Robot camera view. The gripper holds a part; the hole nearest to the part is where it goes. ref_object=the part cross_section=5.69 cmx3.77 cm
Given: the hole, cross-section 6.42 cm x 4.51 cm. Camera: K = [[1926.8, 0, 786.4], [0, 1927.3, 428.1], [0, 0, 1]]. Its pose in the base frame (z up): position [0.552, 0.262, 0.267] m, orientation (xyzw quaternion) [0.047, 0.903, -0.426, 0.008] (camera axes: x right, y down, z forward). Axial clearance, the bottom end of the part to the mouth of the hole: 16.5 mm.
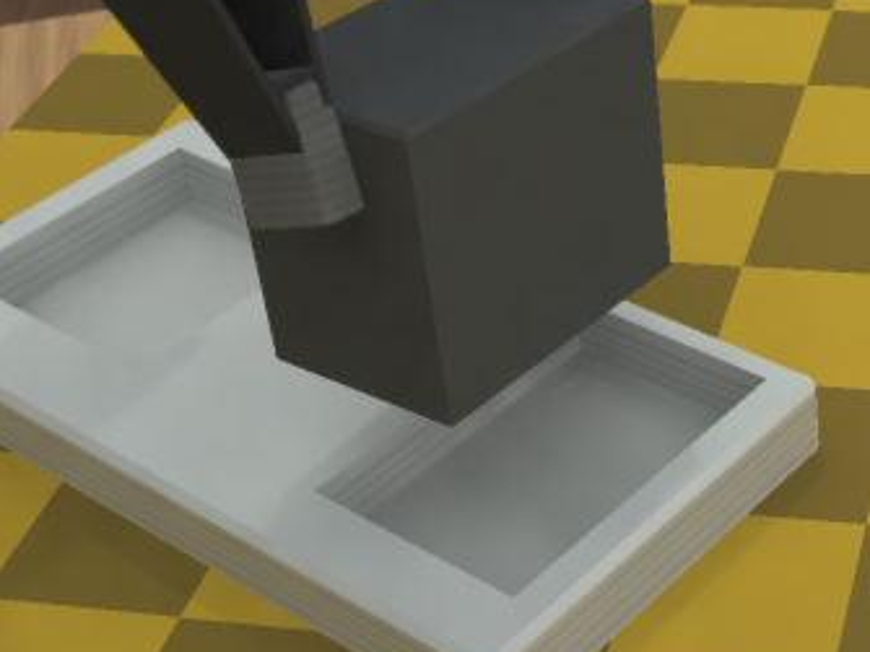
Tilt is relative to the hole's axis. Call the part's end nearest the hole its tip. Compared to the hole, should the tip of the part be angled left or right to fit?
Right.
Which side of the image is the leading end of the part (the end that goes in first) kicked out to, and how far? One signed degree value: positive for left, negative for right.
2°
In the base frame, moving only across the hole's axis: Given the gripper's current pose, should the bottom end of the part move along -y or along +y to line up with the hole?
+y
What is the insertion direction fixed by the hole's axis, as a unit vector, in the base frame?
[0.00, 0.00, -1.00]
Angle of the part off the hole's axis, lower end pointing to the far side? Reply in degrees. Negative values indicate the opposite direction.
-4
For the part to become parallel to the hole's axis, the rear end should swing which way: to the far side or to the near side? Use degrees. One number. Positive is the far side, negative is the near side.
-4
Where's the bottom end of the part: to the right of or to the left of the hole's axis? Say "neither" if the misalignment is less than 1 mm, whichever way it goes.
left
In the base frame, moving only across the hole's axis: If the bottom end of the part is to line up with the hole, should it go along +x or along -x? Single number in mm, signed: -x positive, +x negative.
9.0
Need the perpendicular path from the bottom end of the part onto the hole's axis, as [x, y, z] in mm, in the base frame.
[-9.0, 12.8, 0.0]
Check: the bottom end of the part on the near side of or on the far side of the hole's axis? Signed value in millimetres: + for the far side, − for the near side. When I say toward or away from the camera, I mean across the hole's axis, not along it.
13.9
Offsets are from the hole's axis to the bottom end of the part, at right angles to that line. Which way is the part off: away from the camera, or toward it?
away
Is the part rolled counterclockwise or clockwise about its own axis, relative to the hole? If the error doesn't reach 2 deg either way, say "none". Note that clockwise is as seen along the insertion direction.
counterclockwise
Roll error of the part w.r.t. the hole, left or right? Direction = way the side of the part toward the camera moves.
right
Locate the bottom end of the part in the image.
[480, 315]
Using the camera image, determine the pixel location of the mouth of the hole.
[545, 433]
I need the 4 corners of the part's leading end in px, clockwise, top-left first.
[285, 362], [505, 219], [663, 270], [452, 428]
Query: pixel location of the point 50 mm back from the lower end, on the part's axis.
[440, 37]
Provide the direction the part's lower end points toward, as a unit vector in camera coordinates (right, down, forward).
[0.03, 0.82, 0.58]
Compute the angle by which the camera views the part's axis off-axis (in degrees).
59 deg
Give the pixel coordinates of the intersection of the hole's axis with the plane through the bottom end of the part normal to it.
[532, 356]
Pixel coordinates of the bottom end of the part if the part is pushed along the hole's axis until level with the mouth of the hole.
[495, 391]
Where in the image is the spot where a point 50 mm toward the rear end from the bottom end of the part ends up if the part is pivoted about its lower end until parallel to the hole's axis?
[428, 48]
